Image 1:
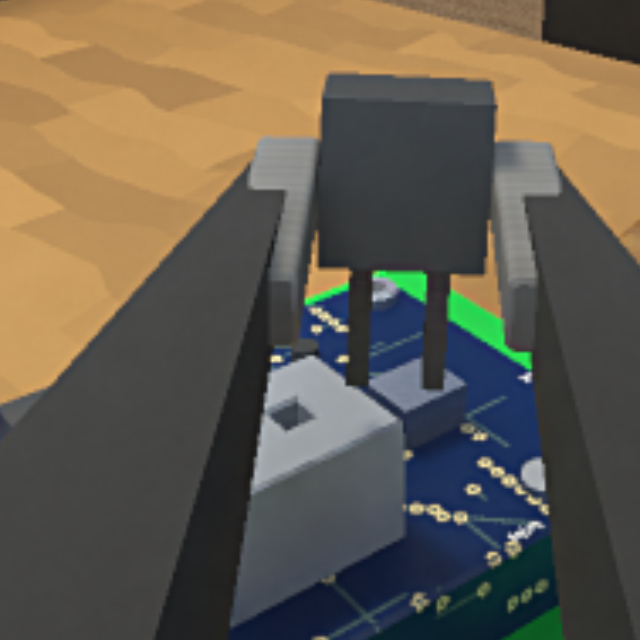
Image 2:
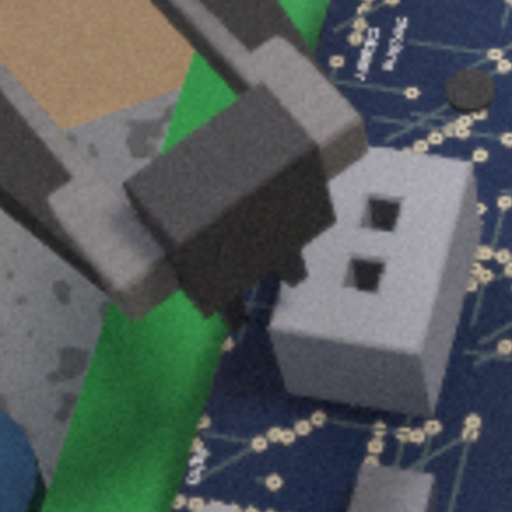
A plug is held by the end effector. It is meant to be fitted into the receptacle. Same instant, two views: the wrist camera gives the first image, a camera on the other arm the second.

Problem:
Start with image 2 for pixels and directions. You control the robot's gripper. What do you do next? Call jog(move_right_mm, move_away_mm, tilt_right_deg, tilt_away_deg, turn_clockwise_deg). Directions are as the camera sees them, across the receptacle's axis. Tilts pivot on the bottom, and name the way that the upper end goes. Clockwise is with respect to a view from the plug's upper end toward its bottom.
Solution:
jog(12.9, 6.5, 0, 7, -38)

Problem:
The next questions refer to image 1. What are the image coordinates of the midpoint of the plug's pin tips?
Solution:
(394, 383)

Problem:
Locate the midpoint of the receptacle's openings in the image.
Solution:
(261, 426)

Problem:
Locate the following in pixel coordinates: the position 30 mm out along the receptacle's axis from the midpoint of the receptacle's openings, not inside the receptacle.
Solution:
(246, 172)

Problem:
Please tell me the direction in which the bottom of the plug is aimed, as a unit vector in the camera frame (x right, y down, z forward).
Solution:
[-0.05, 0.96, 0.27]

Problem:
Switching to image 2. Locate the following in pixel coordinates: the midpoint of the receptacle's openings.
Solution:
(371, 242)

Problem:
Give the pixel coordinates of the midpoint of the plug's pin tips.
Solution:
(264, 297)

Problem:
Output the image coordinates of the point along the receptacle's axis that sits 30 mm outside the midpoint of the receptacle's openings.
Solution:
(337, 88)

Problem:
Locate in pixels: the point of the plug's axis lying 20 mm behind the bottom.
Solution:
(238, 218)

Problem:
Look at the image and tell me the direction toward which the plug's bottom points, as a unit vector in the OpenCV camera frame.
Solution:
[0.05, 0.31, 0.95]

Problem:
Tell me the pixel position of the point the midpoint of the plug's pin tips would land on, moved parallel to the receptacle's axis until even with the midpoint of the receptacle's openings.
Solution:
(271, 319)

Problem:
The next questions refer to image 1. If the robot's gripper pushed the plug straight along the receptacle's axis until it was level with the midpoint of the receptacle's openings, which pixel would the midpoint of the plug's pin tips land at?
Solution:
(395, 422)
